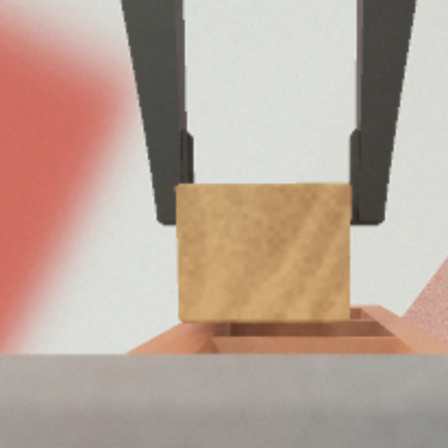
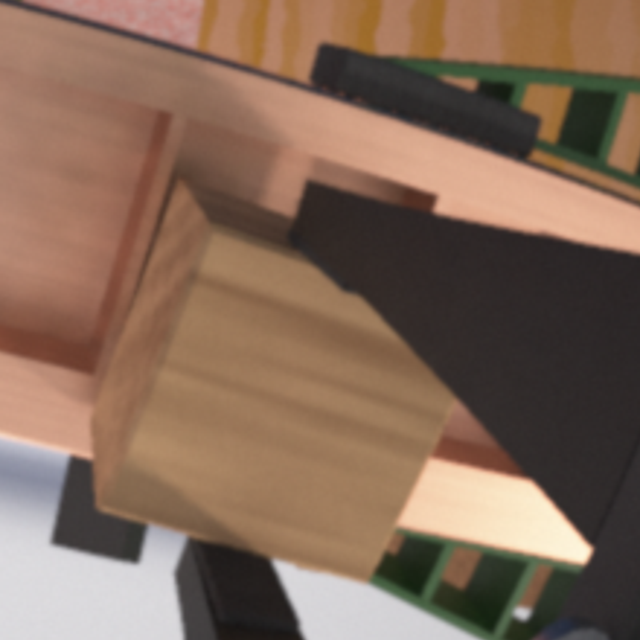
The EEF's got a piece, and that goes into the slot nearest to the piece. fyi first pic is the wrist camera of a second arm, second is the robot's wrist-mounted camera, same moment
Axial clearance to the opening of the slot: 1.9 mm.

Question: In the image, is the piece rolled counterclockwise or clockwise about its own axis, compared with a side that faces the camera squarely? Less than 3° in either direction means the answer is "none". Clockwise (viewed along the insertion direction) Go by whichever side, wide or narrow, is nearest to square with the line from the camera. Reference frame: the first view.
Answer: Clockwise
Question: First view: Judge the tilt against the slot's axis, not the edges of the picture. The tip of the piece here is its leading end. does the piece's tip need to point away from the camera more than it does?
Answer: yes
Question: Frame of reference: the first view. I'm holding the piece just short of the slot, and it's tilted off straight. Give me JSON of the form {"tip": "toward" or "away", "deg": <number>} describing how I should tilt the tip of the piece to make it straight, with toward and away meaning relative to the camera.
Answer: {"tip": "away", "deg": 2}
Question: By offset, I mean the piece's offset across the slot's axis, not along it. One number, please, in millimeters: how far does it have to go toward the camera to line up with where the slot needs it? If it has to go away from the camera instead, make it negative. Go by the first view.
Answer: +1 mm
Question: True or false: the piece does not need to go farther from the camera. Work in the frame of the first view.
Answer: True
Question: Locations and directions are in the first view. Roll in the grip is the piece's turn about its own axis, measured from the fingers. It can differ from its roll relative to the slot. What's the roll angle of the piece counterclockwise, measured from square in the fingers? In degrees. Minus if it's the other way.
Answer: -4
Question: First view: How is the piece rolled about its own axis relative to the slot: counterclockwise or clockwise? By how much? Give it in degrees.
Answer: 3° clockwise
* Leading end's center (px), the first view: (271, 318)
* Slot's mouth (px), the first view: (303, 326)
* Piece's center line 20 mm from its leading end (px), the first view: (270, 237)
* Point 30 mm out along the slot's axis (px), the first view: (303, 202)
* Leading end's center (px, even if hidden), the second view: (254, 340)
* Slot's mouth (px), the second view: (276, 287)
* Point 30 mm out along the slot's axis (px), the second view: (332, 357)
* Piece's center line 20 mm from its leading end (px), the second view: (281, 389)
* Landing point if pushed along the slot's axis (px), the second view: (251, 335)
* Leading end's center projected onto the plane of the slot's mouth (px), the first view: (271, 326)
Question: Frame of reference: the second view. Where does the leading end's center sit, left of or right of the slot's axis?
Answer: Left
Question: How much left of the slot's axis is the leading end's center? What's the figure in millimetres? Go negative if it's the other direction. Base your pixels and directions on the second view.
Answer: 3
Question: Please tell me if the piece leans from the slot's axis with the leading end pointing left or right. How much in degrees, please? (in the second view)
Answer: 2° right
